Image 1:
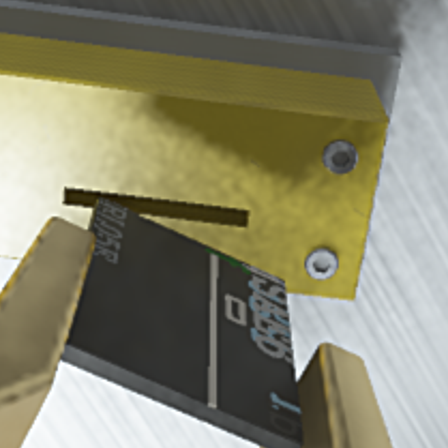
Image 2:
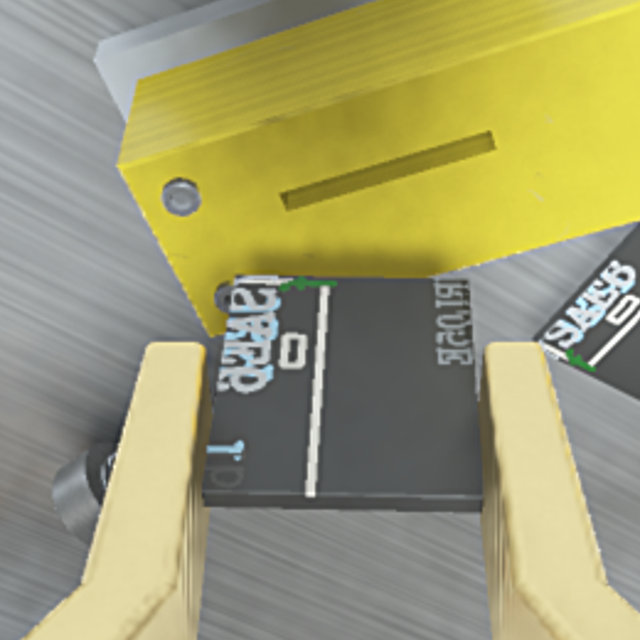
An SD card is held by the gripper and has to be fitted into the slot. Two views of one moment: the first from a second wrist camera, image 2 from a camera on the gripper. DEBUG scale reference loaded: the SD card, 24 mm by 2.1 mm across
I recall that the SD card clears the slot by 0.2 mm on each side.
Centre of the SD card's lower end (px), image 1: (189, 245)
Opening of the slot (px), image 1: (156, 207)
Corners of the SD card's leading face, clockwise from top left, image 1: (99, 195), (284, 279), (276, 293), (92, 210)
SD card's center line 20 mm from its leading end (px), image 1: (184, 333)
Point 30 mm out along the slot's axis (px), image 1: (138, 313)
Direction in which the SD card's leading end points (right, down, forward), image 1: [0.02, -0.36, 0.93]
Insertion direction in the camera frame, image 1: [0.03, -0.32, 0.95]
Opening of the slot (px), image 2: (386, 171)
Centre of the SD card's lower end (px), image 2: (351, 284)
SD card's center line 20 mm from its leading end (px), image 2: (346, 410)
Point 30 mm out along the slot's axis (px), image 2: (391, 347)
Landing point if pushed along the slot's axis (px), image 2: (352, 199)
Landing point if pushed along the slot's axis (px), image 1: (193, 197)
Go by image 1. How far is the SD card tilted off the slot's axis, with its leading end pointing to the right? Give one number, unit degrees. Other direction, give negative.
-1
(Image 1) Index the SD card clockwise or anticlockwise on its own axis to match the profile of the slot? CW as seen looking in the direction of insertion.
Anticlockwise
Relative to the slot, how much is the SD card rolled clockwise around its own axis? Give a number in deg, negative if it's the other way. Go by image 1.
19
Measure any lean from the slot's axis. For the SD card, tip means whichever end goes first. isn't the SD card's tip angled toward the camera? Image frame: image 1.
yes
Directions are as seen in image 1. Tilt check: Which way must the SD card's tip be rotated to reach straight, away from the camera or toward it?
The tip must be rotated 2° away from the camera.
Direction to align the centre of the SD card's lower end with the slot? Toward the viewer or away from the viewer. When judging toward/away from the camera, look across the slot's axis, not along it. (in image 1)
Away
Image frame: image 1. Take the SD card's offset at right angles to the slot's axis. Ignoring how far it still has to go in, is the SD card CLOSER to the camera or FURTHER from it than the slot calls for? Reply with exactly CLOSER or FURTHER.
CLOSER
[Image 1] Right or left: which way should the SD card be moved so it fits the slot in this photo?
left
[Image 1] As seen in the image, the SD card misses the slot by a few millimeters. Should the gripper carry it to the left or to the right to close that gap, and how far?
To the left, 5 mm
